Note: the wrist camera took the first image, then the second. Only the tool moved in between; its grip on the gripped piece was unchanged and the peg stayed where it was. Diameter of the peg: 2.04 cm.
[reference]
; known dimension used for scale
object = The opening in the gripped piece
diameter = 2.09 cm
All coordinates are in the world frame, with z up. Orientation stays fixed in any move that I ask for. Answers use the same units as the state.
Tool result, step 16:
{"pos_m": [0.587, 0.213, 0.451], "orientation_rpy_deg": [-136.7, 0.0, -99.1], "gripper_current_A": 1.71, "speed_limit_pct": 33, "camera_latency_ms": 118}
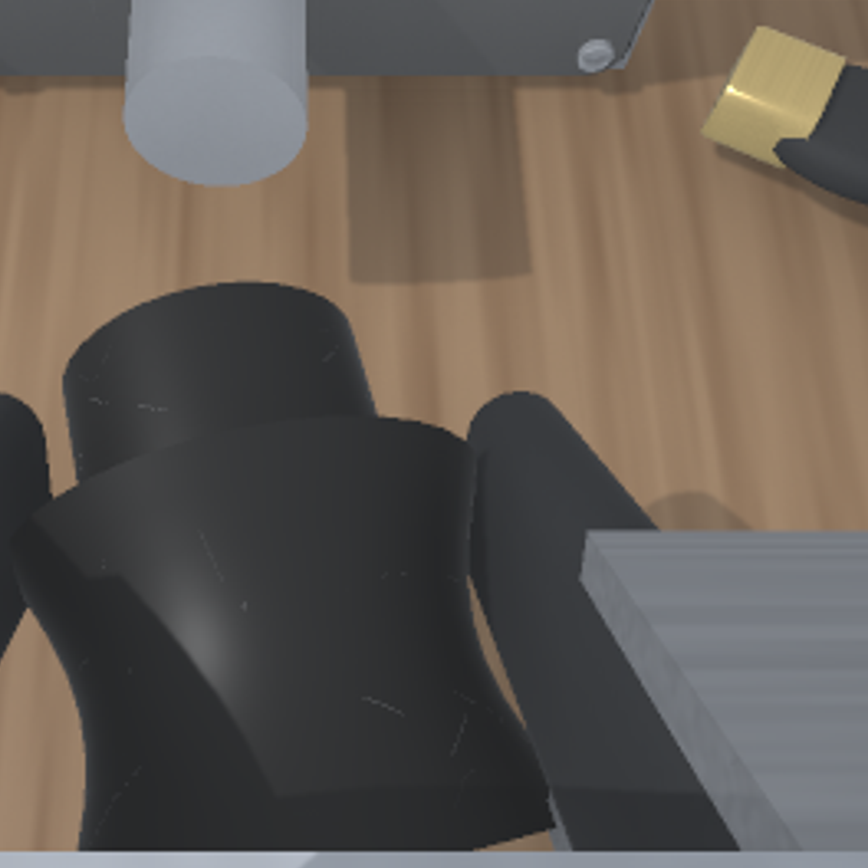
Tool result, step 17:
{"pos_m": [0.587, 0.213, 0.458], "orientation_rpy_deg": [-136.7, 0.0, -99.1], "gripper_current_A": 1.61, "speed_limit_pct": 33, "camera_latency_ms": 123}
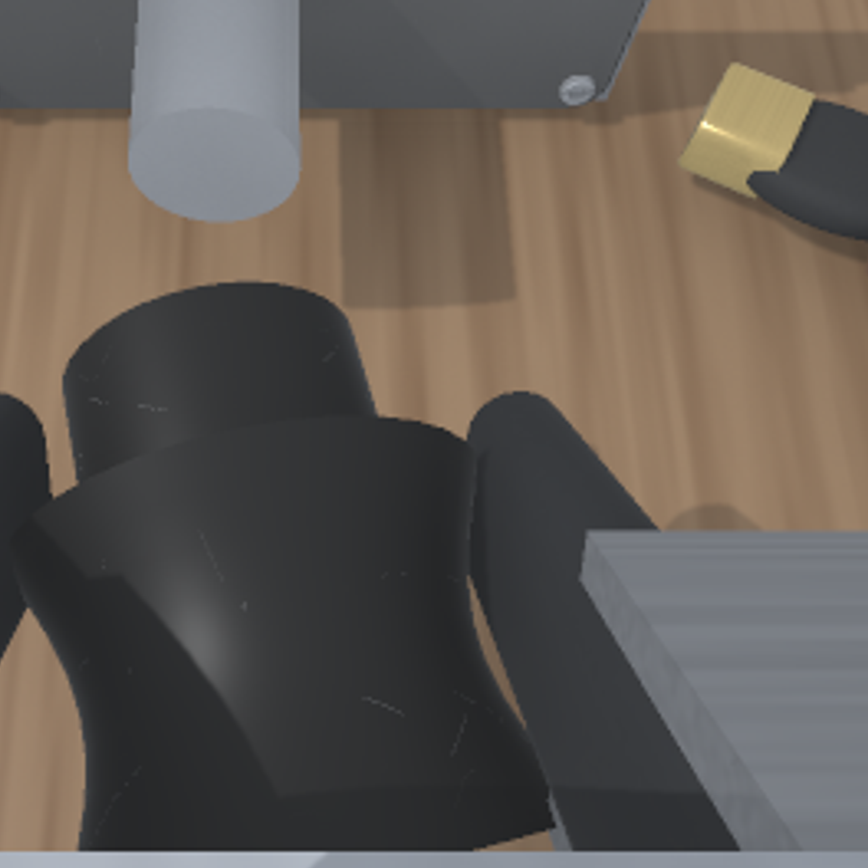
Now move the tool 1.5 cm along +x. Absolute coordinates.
[0.602, 0.213, 0.458]

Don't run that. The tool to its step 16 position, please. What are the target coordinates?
[0.587, 0.213, 0.451]
